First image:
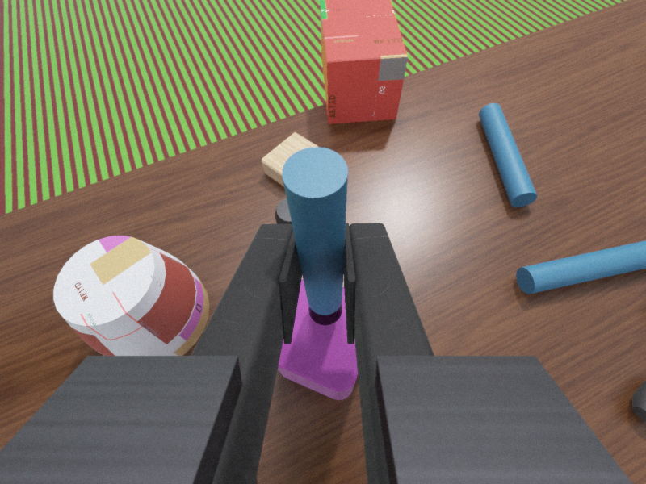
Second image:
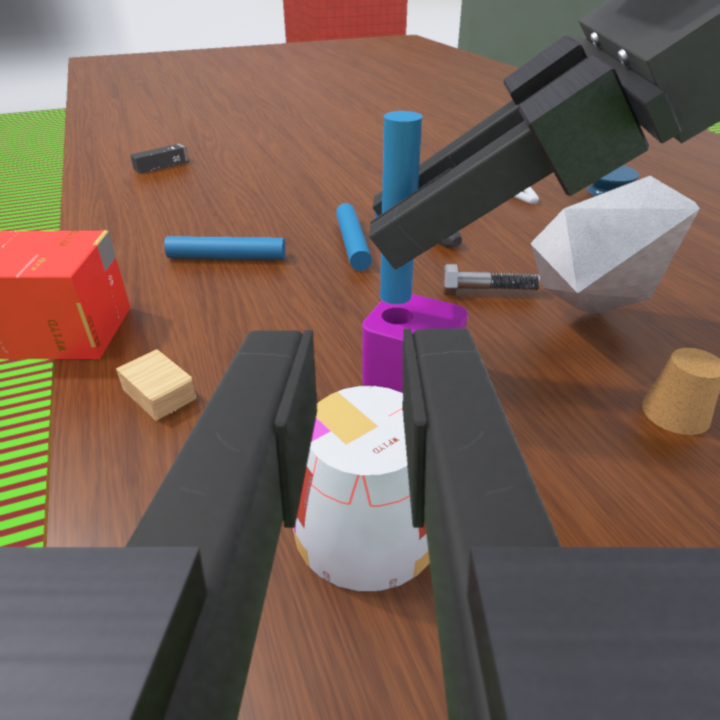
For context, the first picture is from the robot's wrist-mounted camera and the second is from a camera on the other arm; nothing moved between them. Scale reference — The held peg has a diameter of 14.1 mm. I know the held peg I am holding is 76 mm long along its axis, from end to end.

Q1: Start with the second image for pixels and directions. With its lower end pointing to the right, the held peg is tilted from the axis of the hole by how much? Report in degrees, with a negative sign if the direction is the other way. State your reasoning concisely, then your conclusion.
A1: Lower end at (395, 296)
50 mm back along its center line: (400, 186)
If it were straight, that would be at (400, 186)
The difference has a component of 0.0 px to the left
At about 2.55 px/mm, that's 0.0 / 2.55 = 0.0 mm
Its rear end leans asin(0.0 / 50) = 0° that way
Final answer: 0
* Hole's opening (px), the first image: (325, 308)
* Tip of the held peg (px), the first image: (324, 298)
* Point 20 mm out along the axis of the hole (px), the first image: (324, 291)
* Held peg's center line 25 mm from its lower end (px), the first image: (322, 272)
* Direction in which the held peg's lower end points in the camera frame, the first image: [0.03, 0.49, 0.87]
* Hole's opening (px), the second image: (397, 315)
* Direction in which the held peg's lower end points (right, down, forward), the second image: [0.00, 0.79, 0.61]
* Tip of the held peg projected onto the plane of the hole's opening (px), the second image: (395, 315)
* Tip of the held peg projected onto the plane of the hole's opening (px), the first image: (325, 306)
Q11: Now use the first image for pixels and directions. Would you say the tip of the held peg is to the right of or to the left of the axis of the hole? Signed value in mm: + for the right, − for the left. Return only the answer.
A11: 0.1
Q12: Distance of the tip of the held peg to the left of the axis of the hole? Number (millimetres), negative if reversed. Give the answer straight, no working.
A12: -0.1
